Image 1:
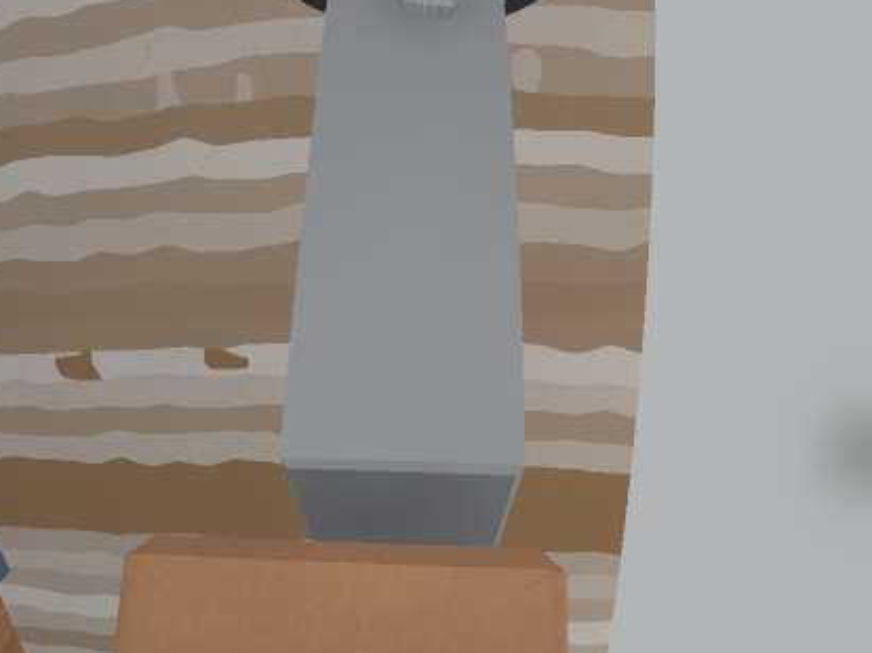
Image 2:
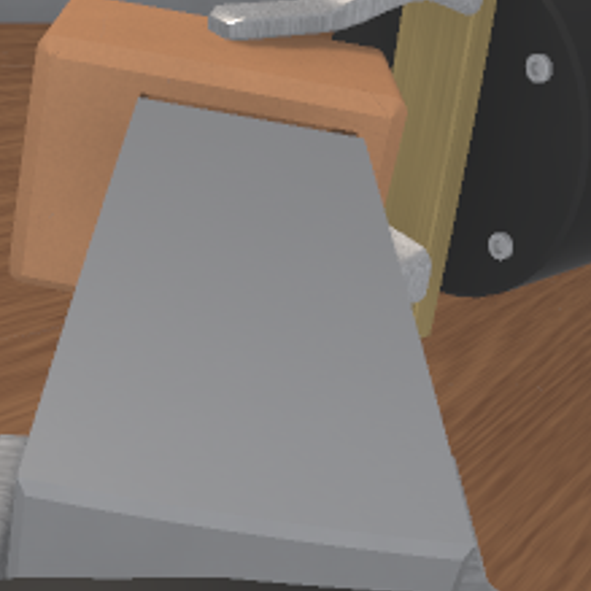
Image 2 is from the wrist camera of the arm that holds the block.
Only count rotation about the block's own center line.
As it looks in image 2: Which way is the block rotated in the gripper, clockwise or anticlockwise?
clockwise
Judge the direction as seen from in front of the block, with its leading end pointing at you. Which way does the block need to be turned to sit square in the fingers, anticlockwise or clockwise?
clockwise
